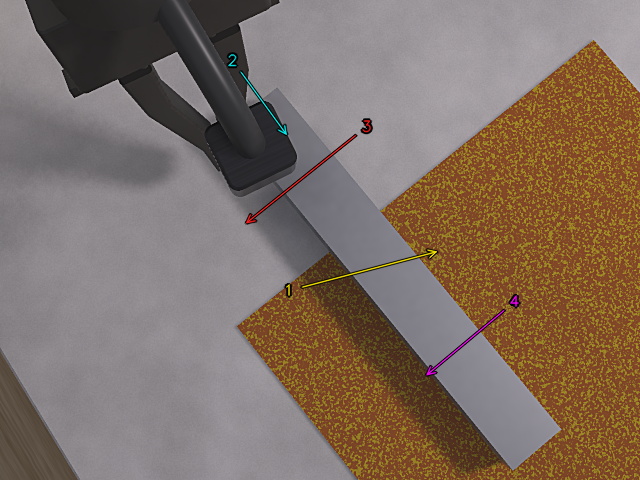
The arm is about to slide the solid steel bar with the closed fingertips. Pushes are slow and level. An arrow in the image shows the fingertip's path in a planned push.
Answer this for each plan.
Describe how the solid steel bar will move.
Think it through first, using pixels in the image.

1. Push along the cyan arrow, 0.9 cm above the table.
Center of mass: (390, 275)
Path: (240, 71) to (286, 134)
The line of the push goes through the center of mass.
That leaves almost no lever to turn it.
Answer: It slides along with almost no turn.
